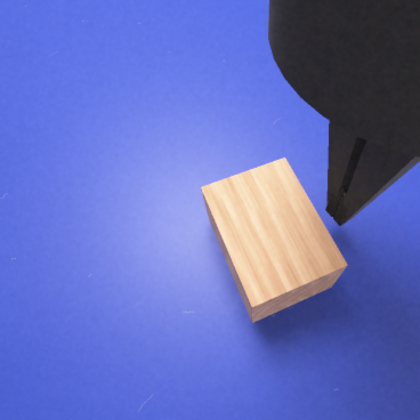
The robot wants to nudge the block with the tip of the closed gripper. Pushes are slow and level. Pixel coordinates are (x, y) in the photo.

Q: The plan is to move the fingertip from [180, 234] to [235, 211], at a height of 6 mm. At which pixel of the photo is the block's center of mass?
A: [268, 239]

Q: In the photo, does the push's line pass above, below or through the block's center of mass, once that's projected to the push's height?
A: Above it

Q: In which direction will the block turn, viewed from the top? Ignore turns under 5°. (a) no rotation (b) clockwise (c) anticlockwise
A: b
